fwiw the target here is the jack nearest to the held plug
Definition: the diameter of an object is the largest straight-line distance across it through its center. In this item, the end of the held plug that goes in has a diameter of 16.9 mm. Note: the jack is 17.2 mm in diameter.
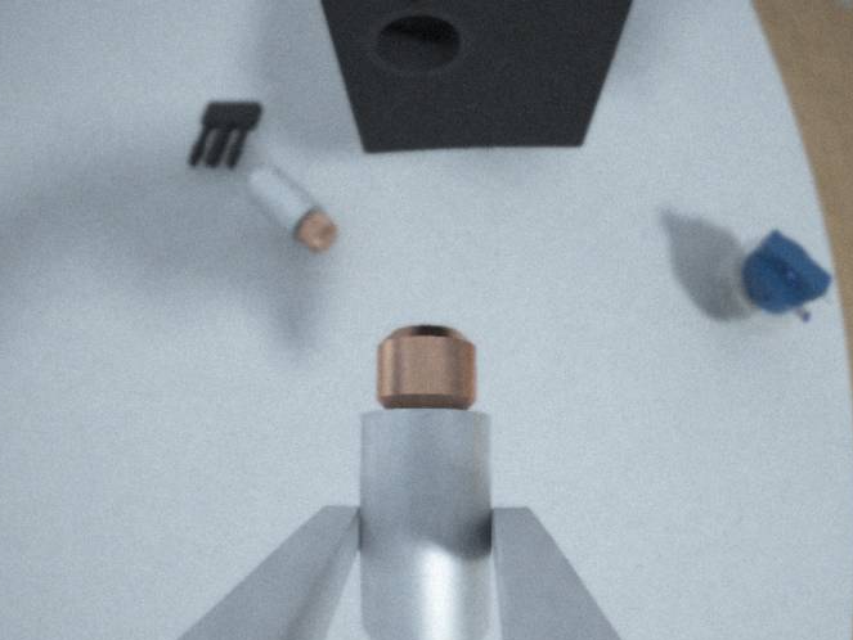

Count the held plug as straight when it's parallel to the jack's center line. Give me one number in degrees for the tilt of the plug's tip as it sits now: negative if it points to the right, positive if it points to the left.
-3°
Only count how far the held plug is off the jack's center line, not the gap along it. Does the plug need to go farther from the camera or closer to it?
Closer to the camera, by 7 mm.
